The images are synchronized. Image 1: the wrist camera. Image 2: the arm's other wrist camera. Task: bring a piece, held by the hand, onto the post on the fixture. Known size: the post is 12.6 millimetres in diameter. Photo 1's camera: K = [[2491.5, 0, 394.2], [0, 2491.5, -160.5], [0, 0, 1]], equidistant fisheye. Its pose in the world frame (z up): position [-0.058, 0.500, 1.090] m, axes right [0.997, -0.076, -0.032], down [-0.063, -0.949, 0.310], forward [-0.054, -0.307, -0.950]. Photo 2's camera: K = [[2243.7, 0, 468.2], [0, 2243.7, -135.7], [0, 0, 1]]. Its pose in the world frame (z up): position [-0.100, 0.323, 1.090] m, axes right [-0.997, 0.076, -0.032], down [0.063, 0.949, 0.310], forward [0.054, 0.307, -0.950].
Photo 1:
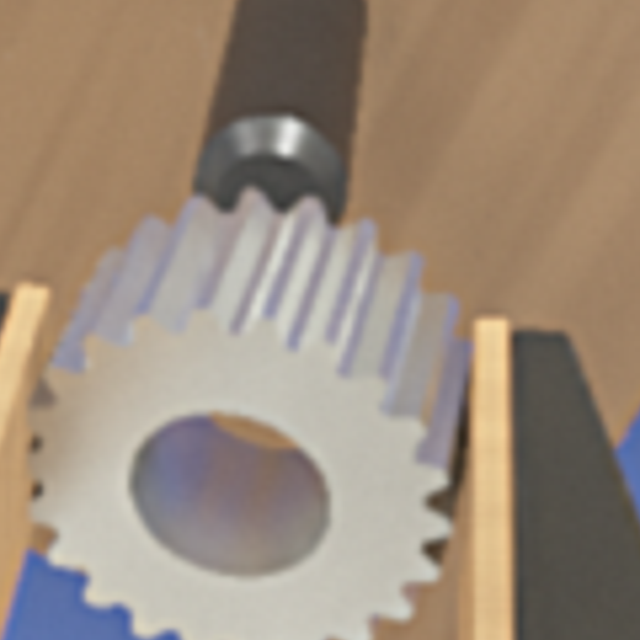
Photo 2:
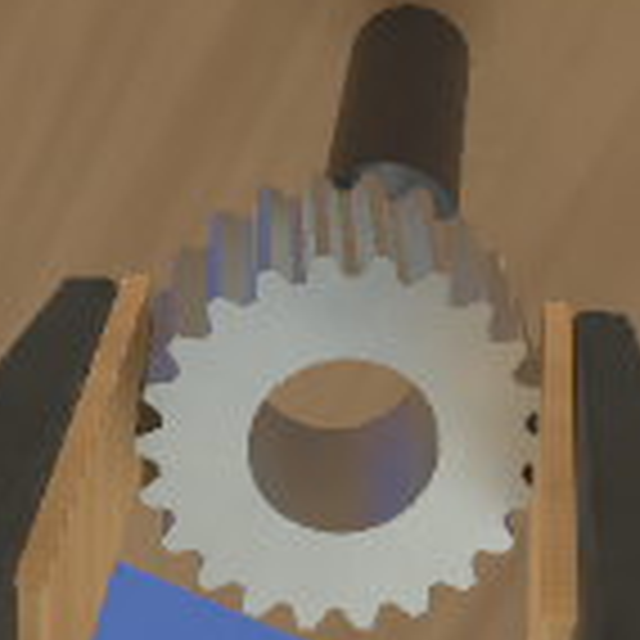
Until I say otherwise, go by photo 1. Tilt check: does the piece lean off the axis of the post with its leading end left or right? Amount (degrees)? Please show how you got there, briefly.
Leading end at [275, 370]
10 mm back along its center line: [246, 450]
If it were straight, that would be at [264, 444]
The difference has a component of 16.9 px left
At about 14.8 px/mm, that's 16.9 / 14.8 = 1.1 mm
Its back end leans asin(1.1 / 10) = 6° that way, so its leading end points right
Final answer: 6° right
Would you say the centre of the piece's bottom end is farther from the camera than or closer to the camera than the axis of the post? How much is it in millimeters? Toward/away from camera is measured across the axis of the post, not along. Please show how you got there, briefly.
Photo 1: leading end at [275, 370], post at [268, 200]
Photo 2: leading end at [335, 348], post at [384, 238]
Let g be the gap along the axis, d the offset away from photo 1's camera, and s the offset to the right in photo 1
s ≈ 2.6 mm
In photo 1 it looks 11.9 mm out along the axis: 0.45 g + 0.89 d - 0.01 s = 11.9
In photo 2 it looks 8.9 mm out along the axis: 0.47 g - 0.88 d - 0.02 s = 8.9
Solving: g = 22.7 mm, d = 1.9 mm
Final answer: 1.9 mm farther
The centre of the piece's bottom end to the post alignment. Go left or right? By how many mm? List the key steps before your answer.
Leading end at [275, 370], post at [268, 200]
Gap along the axis ≈ 22.7 mm
Pushed straight on, it lands at [297, 226]
Its miss has a component of 32.3 px right
Scale that way ≈ 12.65 px/mm
Offset = 32.3 / 12.65 = 2.6 mm
Final answer: 2.6 mm left
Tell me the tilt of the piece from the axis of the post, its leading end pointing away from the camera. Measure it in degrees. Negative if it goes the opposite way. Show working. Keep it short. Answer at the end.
Leading end at [275, 370]
10 mm back along its center line: [246, 450]
If it were straight, that would be at [264, 444]
The difference has a component of 10.1 px farther from the camera
At about 12.37 px/mm, that's 10.1 / 12.37 = 0.8 mm
Its back end leans asin(0.8 / 10) = 5° that way, so its leading end points closer to the camera
Final answer: -5
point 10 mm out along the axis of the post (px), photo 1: [258, 258]
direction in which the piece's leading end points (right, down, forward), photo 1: [0.16, -0.37, 0.92]
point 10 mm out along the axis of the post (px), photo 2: [376, 294]
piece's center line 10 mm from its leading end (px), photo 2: [341, 410]
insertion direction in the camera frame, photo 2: [0.03, -0.31, 0.95]
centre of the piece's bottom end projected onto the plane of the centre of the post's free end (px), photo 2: [358, 214]
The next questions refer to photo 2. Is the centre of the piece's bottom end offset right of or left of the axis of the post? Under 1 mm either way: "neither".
left
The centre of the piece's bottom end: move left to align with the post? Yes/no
no
